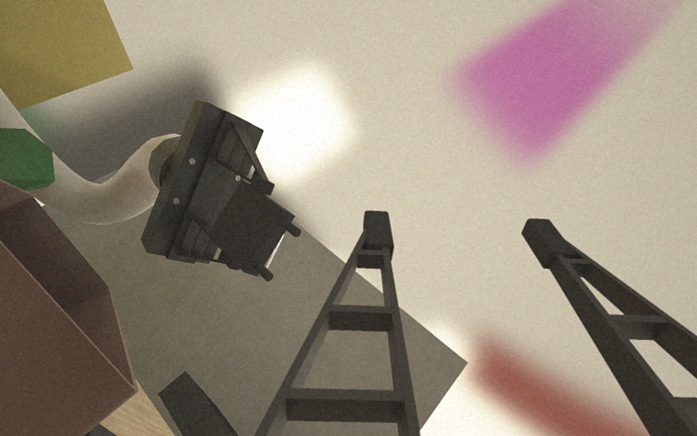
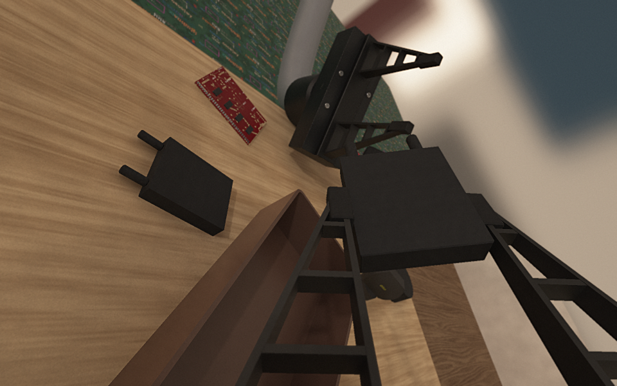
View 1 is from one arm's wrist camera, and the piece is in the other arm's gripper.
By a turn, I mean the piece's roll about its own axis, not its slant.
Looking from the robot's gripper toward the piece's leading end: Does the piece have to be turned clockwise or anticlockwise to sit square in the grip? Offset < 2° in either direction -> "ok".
Clockwise
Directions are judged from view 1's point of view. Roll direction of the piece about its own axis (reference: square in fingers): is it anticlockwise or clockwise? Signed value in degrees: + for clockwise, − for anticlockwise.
9.2
